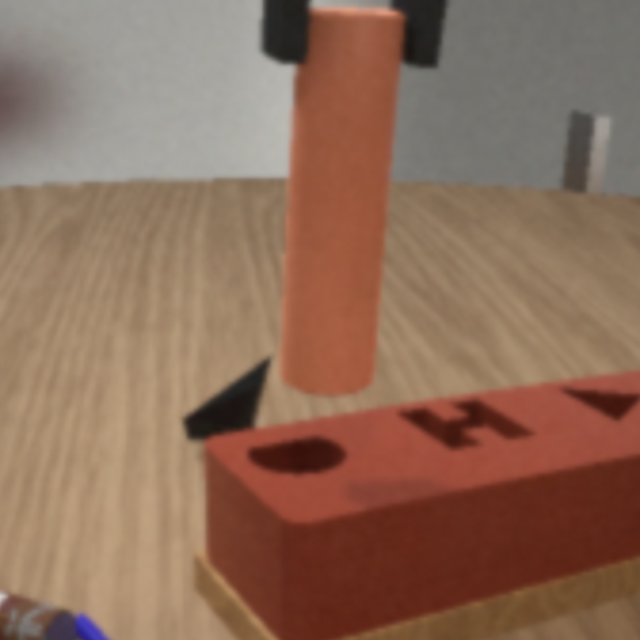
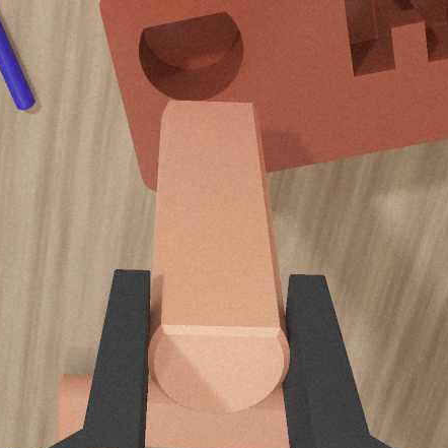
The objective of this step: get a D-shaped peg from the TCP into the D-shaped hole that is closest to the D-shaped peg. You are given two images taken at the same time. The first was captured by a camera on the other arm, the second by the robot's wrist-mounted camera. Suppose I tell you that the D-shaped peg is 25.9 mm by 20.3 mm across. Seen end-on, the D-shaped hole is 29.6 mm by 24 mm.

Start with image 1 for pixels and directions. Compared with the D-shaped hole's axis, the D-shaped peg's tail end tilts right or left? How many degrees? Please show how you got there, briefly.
Tip at (326, 378)
50 mm back along its center line: (337, 205)
If it were straight, that would be at (335, 202)
The difference has a component of 2.1 px right
At about 3.88 px/mm, that's 2.1 / 3.88 = 0.5 mm
Its tail end leans asin(0.5 / 50) = 1° that way, so its tip points left
So: 1 deg right
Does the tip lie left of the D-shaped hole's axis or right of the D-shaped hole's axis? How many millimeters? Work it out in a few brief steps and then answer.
Tip at (326, 378), D-shaped hole at (296, 453)
Gap along the axis ≈ 27.3 mm
Pushed straight in, it lands at (323, 467)
Its miss has a component of 26.9 px right
Scale that way ≈ 3.44 px/mm
Offset = 26.9 / 3.44 = 7.8 mm
So: 7.8 mm right
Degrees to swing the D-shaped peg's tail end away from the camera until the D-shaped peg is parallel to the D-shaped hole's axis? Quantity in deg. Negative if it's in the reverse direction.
3
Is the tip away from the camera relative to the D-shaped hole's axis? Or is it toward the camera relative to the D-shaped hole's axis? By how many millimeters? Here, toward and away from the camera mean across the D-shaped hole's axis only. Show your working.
Image 1: tip at (326, 378), D-shaped hole at (296, 453)
Image 2: tip at (209, 125), D-shaped hole at (191, 51)
Let g be the gap along the axis, d the offset away from image 1's camera, and s the offset to the right in image 1
s ≈ 7.8 mm
In image 1 it looks 21.0 mm out along the axis: 0.91 g + 0.41 d - 0.01 s = 21.0
In image 2 it looks 19.1 mm out along the axis: 0.3 g - 0.91 d + 0.29 s = 19.1
Solving: g = 27.4 mm, d = -9.5 mm
So: 9.5 mm toward
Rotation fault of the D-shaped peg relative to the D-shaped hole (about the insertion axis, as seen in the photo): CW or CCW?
CW
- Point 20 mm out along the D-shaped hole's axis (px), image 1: (298, 390)
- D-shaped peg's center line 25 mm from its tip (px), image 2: (211, 169)
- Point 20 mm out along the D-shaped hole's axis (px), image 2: (191, 74)
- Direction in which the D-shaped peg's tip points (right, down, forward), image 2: [-0.01, -0.54, 0.84]
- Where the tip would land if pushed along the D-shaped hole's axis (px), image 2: (207, 90)
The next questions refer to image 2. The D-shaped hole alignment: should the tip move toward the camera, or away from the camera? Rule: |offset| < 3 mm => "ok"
Toward
